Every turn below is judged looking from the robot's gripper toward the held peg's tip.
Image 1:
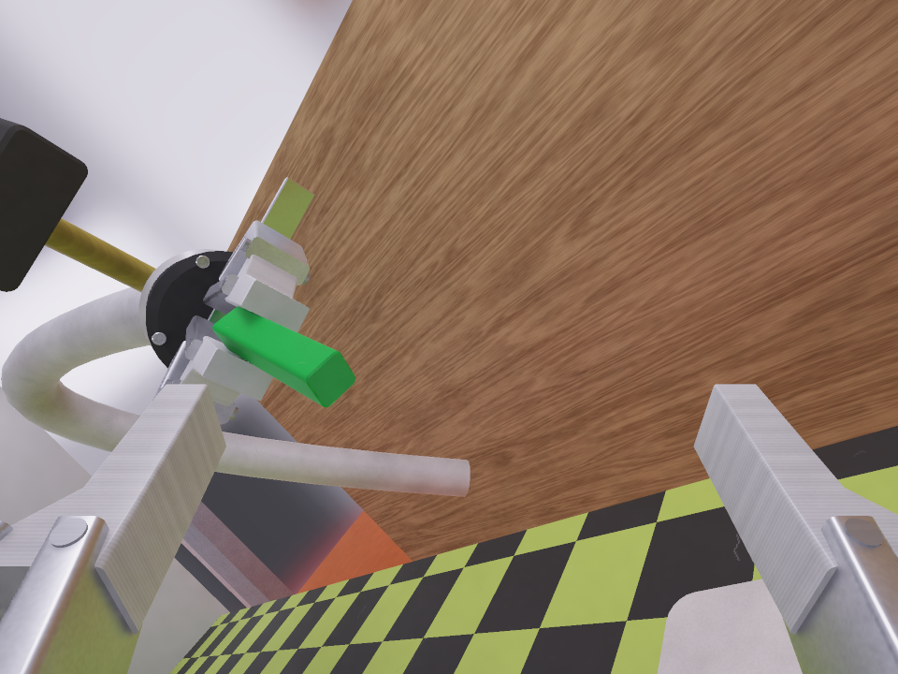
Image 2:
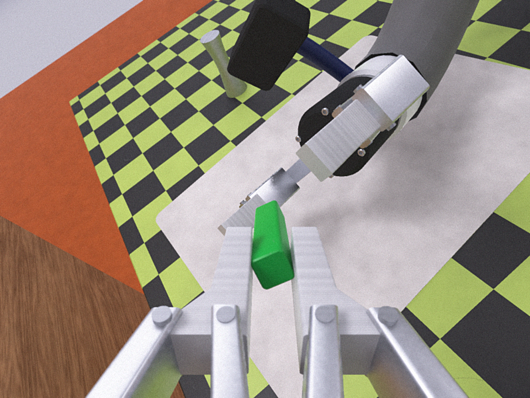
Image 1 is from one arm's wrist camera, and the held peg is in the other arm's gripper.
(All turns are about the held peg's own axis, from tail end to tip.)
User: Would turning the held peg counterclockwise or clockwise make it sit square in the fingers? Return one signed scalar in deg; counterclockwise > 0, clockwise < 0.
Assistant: -25

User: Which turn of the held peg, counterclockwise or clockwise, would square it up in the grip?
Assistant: Clockwise
